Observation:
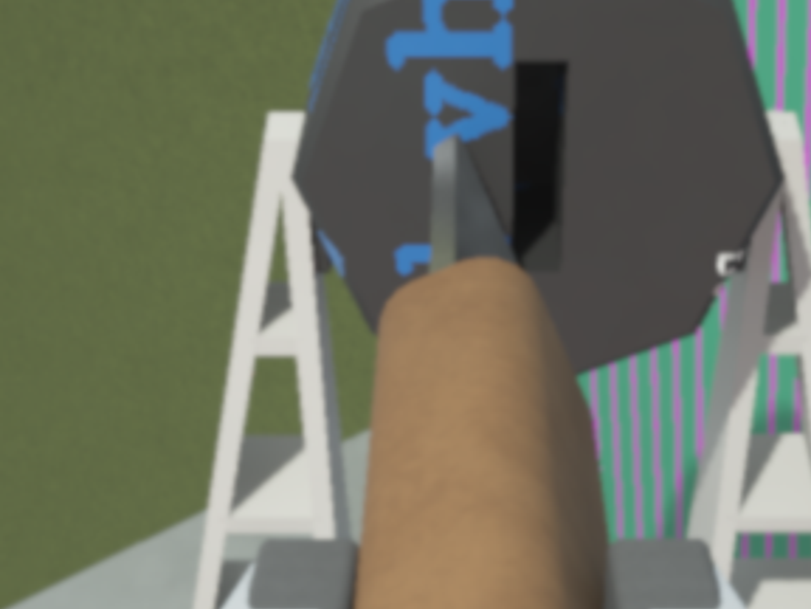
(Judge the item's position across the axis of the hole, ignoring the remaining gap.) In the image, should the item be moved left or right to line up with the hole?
Right
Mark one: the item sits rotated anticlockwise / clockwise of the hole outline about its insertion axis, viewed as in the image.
anticlockwise
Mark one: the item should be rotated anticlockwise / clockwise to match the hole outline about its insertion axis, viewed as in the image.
clockwise
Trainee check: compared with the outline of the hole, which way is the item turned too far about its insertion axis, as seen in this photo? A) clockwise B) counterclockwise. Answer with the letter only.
B
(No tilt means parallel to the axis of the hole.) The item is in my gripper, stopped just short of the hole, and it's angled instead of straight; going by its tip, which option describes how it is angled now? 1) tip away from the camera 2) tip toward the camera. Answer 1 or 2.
1
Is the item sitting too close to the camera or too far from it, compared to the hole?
Too far
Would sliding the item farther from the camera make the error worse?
Yes
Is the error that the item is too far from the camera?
Yes
